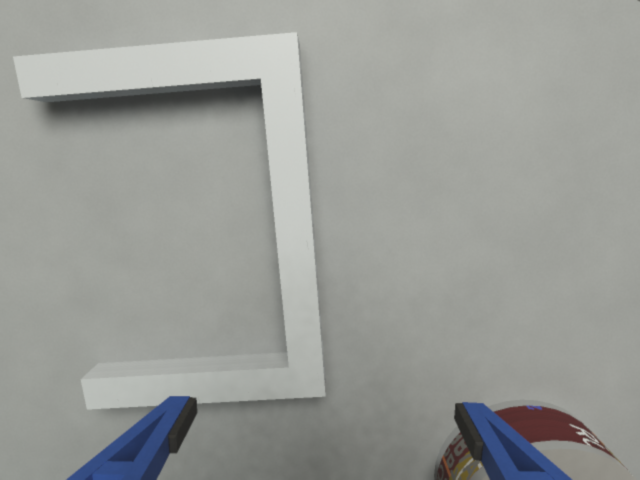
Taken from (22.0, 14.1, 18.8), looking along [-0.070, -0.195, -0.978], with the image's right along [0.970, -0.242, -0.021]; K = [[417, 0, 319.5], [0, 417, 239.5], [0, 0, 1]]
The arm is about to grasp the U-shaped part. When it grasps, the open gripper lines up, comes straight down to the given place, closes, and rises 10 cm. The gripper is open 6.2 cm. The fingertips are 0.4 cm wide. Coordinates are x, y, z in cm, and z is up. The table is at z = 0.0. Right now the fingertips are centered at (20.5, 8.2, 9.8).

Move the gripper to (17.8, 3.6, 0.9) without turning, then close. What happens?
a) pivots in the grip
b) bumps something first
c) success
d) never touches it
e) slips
b
